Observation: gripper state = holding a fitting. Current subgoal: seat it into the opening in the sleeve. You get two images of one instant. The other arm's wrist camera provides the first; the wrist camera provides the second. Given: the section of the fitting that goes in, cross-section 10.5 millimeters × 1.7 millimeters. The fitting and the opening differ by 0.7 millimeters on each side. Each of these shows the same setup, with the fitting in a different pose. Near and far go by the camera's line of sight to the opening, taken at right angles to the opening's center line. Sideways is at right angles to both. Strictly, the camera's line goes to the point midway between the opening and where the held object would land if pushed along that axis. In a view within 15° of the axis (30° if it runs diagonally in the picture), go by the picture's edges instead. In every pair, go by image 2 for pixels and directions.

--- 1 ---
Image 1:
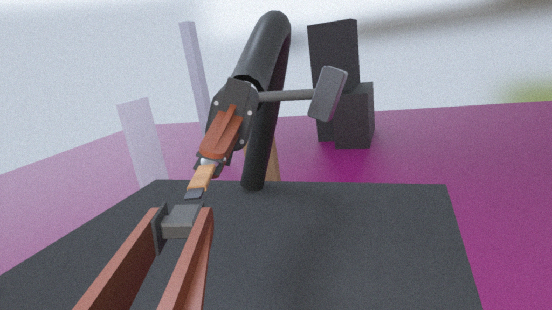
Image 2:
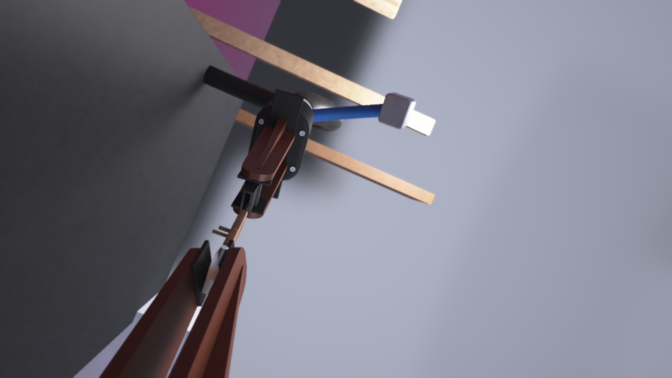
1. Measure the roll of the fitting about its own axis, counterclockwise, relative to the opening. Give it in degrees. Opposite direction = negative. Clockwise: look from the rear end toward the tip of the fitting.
-6
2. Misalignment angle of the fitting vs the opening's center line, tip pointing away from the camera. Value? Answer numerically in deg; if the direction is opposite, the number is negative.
1
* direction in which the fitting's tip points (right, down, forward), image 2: [0.00, -0.38, 0.92]

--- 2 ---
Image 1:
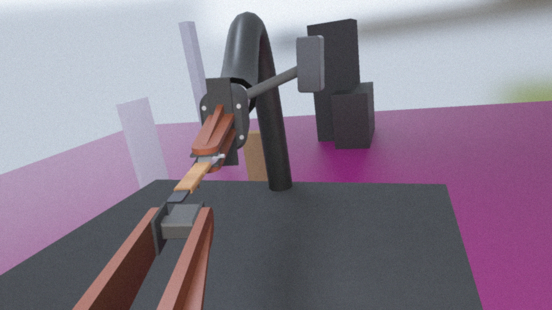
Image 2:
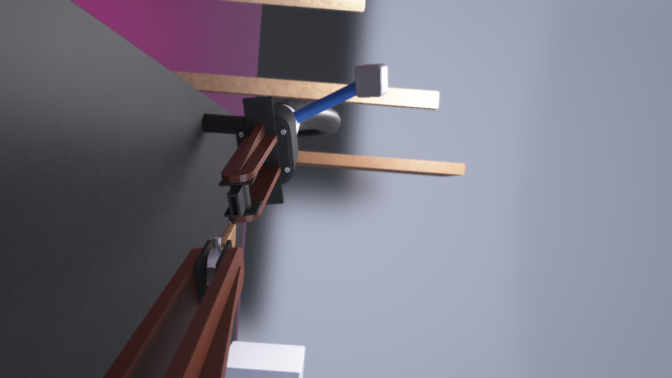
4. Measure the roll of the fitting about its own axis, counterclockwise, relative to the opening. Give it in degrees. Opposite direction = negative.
-9
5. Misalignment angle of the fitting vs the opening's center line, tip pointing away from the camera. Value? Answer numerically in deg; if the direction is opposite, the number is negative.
13
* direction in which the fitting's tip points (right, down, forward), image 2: [-0.12, -0.17, 0.98]
